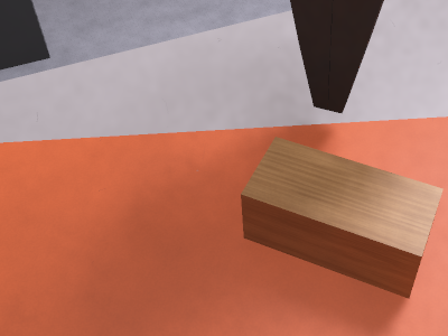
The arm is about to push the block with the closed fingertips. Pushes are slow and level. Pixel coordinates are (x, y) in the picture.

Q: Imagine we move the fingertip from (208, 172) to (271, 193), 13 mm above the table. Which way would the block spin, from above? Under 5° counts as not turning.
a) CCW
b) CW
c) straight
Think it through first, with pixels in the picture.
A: In the picture, it goes mostly right.
The center of mass is at (339, 214).
The push's line passes through the center of mass.
Pushing right, through the center of mass, slides it with almost no turn.
Answer: c
